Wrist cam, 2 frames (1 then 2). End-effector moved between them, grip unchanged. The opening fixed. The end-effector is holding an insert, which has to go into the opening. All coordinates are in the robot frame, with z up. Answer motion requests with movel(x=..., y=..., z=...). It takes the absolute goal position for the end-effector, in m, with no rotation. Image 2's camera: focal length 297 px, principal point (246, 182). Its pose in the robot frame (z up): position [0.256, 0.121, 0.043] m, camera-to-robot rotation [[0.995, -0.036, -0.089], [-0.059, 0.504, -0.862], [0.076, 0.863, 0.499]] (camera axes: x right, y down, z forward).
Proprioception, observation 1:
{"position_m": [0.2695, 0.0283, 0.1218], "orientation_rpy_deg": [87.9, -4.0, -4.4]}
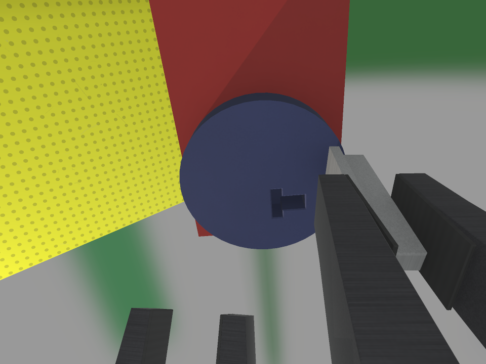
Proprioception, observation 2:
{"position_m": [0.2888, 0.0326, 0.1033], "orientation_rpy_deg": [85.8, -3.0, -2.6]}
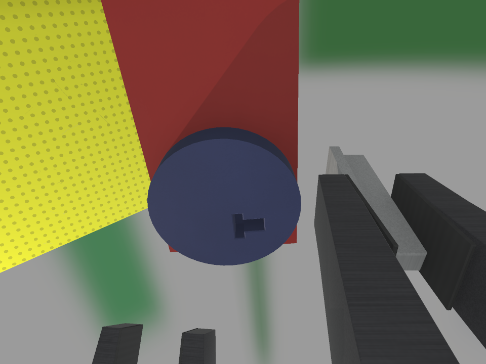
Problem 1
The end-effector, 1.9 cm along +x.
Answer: movel(x=0.3078, y=0.0326, z=0.1033)

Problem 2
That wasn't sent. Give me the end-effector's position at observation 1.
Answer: [0.2695, 0.0283, 0.1218]
